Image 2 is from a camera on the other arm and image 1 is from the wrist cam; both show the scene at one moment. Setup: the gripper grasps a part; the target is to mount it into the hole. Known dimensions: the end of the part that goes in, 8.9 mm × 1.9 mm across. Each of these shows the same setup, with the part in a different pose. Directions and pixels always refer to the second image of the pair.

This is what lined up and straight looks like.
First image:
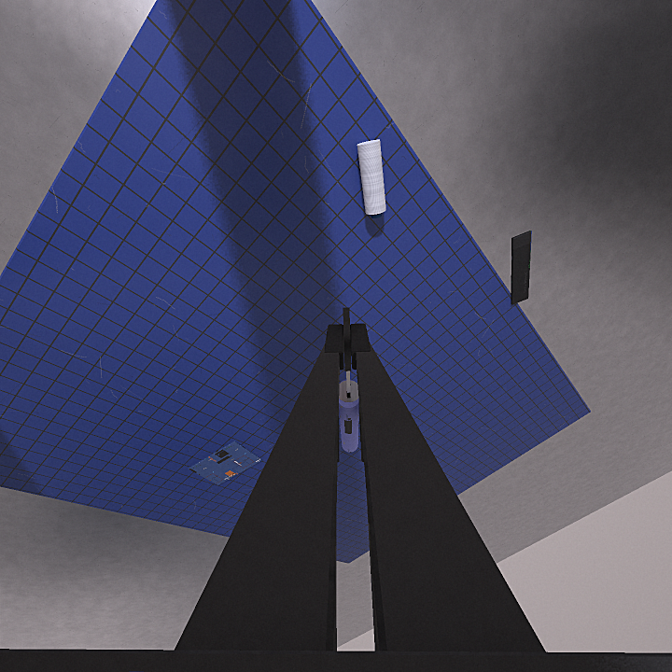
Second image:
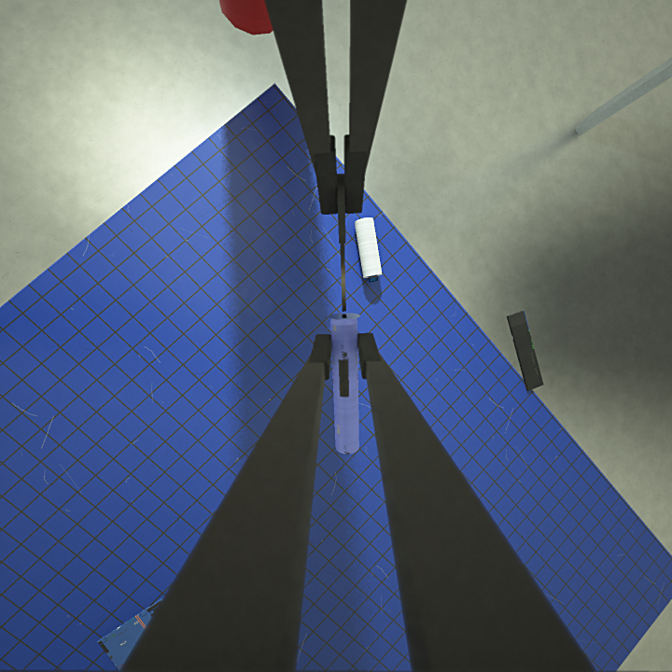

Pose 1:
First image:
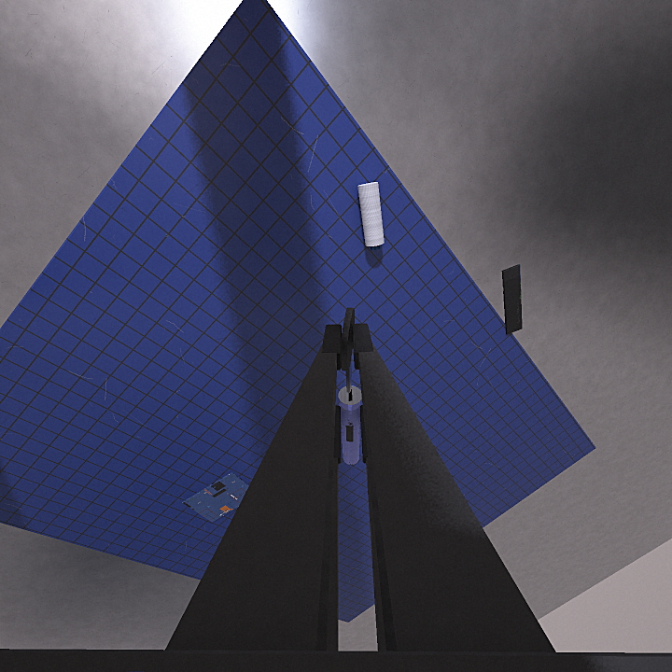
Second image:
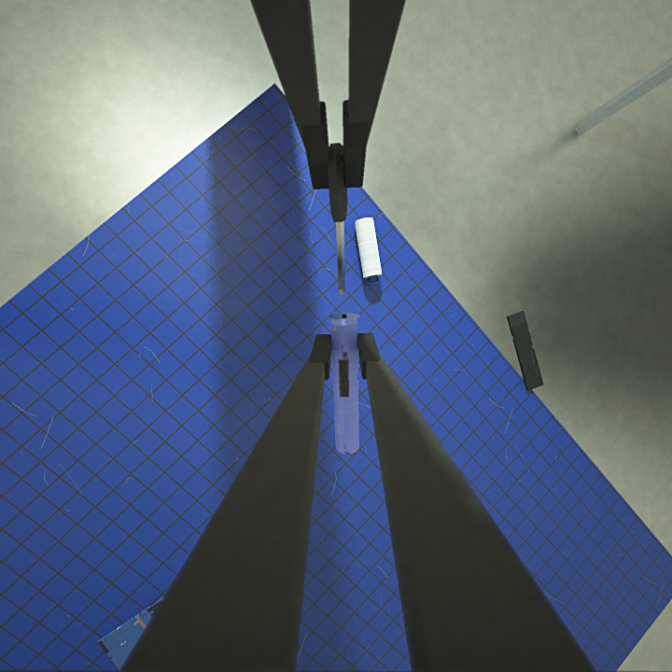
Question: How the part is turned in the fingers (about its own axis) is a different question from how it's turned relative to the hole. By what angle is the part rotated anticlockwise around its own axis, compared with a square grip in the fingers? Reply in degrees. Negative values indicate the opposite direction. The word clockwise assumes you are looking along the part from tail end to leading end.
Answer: -9

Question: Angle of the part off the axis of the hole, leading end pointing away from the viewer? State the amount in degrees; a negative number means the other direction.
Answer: +8

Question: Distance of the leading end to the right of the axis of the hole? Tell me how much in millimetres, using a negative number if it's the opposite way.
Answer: -0.6

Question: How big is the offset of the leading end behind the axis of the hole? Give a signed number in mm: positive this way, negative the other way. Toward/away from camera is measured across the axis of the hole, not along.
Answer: -4.4

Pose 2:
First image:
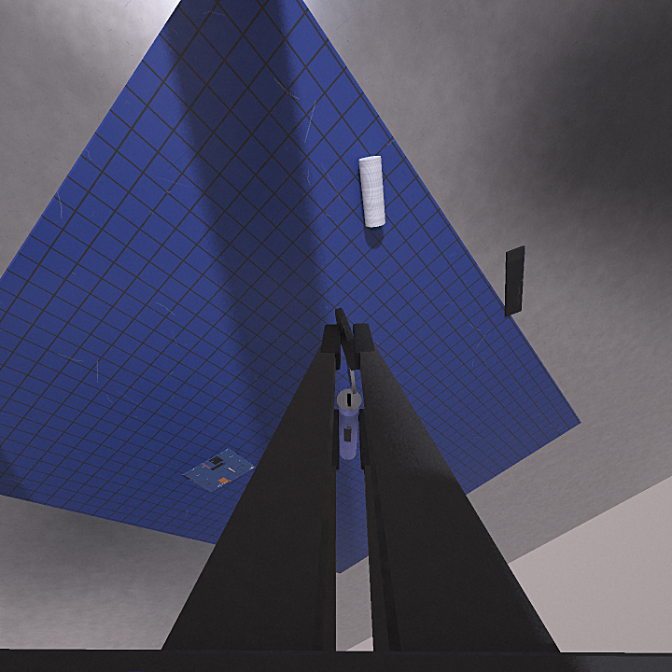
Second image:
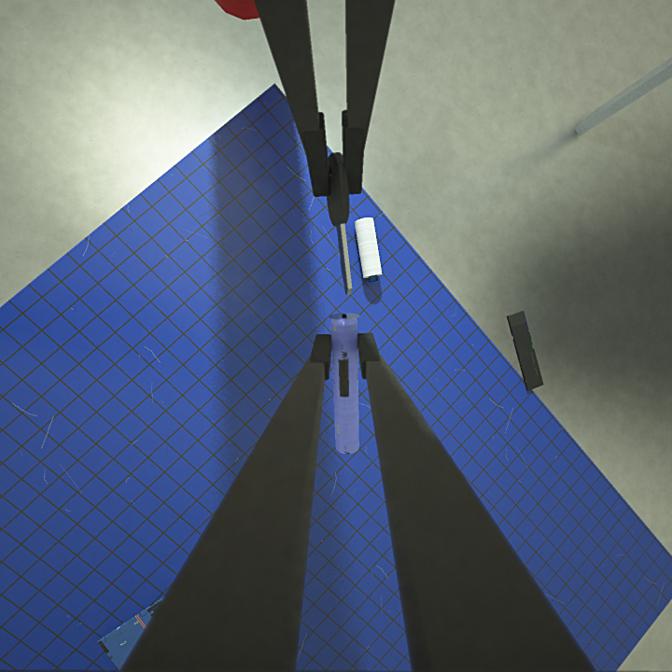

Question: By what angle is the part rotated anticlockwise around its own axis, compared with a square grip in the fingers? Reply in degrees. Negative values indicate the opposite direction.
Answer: +14

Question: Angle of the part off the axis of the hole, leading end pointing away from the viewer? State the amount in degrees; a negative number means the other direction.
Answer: 0

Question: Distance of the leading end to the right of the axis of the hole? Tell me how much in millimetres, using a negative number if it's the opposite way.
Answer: +2.1

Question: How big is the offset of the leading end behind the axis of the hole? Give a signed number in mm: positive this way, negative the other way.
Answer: +0.1

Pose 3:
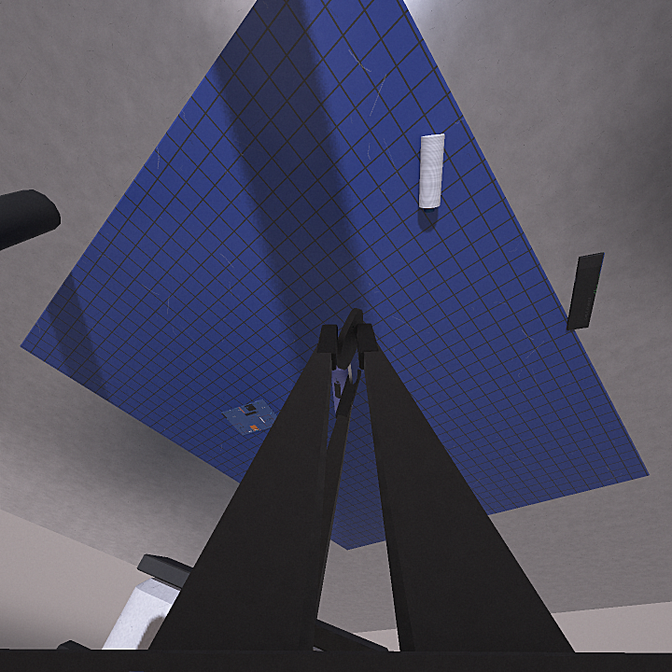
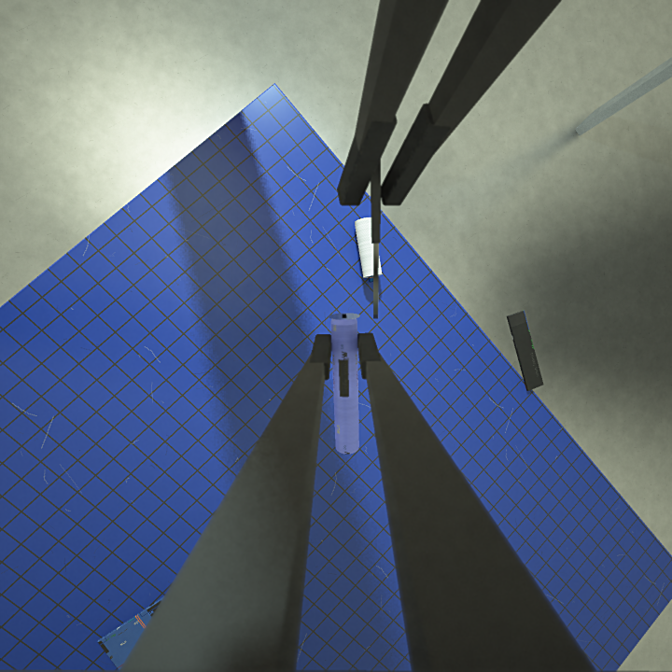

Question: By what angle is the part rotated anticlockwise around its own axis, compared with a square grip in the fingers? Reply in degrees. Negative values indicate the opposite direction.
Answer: -24

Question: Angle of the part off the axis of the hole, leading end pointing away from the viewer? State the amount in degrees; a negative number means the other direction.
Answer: +8

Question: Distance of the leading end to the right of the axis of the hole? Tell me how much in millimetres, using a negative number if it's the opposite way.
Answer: +14.0

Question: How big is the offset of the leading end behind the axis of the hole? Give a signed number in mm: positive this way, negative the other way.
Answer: -16.3
